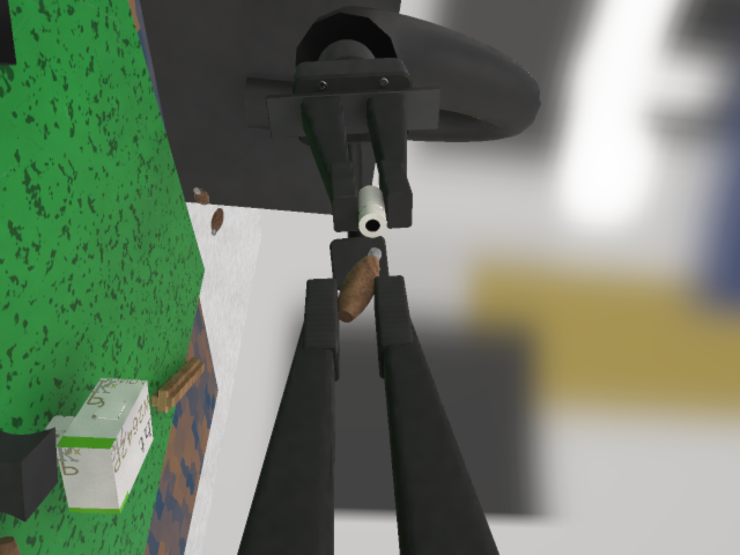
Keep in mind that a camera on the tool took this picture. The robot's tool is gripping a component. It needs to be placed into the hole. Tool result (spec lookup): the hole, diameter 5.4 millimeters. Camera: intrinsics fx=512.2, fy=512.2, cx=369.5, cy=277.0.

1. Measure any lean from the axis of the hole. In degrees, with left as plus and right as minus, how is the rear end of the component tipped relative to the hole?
+20°
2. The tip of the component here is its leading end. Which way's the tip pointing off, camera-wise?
Toward the camera.
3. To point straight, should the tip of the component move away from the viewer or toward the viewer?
away
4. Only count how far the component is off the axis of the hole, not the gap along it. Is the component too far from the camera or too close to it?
Too far from the camera, by 4.4 mm.
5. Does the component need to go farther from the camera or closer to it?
Closer to the camera, by 4.4 mm.
